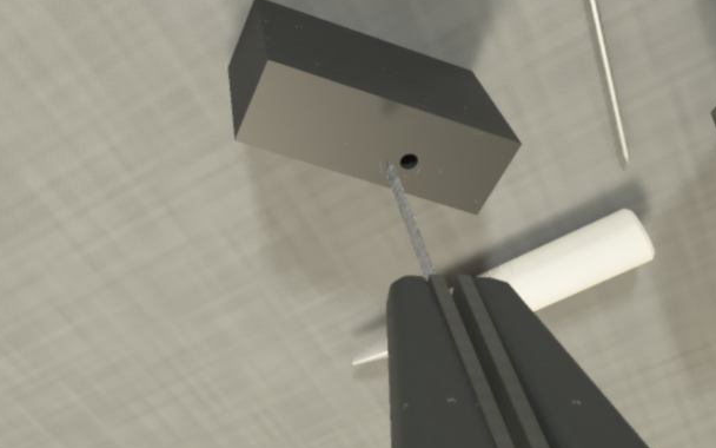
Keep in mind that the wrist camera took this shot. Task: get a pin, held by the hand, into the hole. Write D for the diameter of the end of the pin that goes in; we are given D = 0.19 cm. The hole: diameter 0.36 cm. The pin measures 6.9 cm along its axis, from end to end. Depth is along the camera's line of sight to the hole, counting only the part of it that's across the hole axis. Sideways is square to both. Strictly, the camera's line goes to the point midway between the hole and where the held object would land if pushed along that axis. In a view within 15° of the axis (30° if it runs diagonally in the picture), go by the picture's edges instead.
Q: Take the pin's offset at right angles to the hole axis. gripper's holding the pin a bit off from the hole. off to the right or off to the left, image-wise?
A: to the left
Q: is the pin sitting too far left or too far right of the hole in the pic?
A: too far left
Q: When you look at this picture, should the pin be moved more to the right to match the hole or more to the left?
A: right
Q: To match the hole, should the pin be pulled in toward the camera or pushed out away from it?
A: Pushed out
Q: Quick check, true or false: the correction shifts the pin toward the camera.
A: False
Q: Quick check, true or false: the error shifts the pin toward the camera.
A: True
